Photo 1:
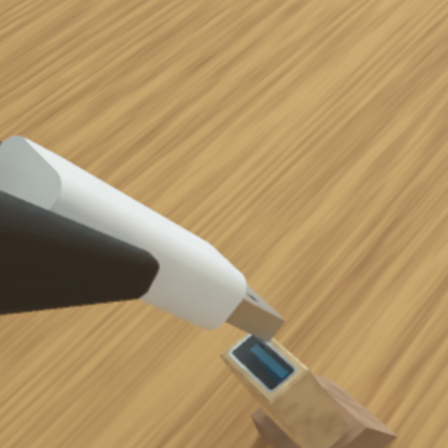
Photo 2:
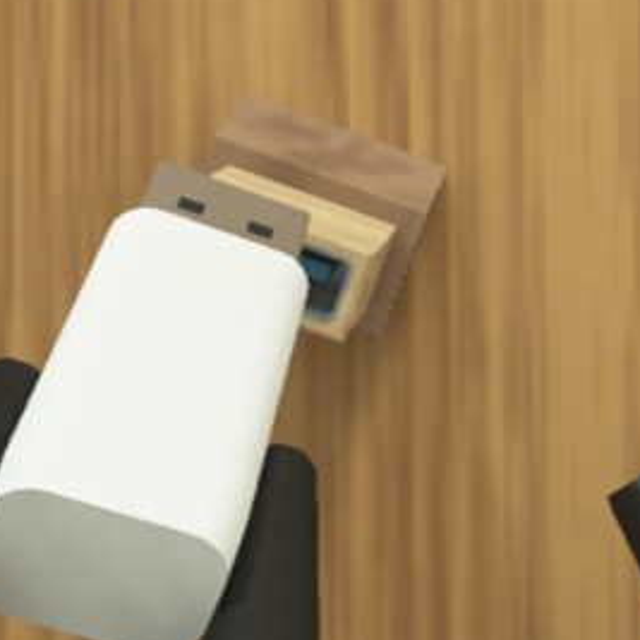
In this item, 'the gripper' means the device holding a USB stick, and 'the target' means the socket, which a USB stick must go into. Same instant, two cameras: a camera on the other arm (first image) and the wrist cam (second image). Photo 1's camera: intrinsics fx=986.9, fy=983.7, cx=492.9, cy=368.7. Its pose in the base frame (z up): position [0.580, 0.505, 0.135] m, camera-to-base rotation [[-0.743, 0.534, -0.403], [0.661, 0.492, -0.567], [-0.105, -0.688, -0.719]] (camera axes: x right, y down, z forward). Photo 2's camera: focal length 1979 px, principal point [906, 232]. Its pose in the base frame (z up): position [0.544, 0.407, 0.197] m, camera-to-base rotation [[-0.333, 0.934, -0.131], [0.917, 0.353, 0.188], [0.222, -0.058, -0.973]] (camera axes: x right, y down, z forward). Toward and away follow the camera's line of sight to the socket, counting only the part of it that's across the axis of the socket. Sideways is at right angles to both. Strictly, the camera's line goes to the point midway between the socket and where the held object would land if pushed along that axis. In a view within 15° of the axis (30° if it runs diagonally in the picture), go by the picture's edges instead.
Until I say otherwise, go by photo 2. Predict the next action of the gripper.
Swing the USB stick's rear end 20° toward the top of the picture, pivoting on its tip. Roll it 2° counterclockwise, as seen from its rear end. Shift the USB stick 2 mm right and 5 mm toward the bottom of the picture. Then guide it straight in.
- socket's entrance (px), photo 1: [262, 361]
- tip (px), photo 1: [256, 311]
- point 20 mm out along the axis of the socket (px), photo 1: [202, 281]
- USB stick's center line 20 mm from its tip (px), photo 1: [171, 267]
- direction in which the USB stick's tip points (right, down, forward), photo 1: [0.38, 0.26, 0.89]
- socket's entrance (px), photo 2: [266, 265]
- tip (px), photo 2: [228, 208]
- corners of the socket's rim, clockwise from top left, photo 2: [201, 210], [350, 264], [329, 320], [180, 267]
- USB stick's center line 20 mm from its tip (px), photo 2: [181, 337]
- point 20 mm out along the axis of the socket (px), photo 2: [220, 304]
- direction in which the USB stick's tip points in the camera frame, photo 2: [-0.14, -0.46, 0.88]
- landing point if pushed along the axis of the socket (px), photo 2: [241, 200]
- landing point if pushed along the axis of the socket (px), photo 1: [271, 333]
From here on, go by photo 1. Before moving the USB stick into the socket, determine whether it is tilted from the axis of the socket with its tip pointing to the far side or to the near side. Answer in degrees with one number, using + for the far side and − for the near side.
10
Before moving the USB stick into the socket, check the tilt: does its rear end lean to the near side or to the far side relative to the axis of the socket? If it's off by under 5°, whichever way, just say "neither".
near side
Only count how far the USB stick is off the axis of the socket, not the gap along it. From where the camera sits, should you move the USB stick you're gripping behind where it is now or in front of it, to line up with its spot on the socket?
In front
